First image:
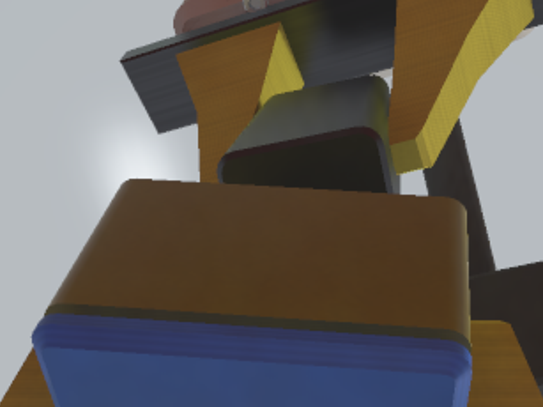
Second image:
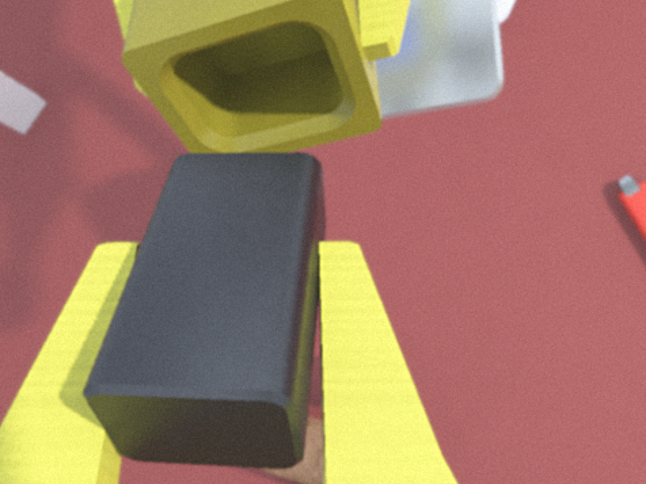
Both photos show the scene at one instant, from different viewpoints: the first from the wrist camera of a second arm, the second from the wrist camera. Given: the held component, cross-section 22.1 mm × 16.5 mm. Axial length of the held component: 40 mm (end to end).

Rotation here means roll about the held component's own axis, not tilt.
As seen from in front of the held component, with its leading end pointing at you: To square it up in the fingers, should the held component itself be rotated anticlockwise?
yes

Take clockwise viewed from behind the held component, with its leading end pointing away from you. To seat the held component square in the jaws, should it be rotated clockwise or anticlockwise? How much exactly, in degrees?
5° clockwise

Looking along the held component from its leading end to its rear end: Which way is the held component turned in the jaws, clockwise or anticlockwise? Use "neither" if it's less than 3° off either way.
clockwise

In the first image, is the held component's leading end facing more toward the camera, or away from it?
toward
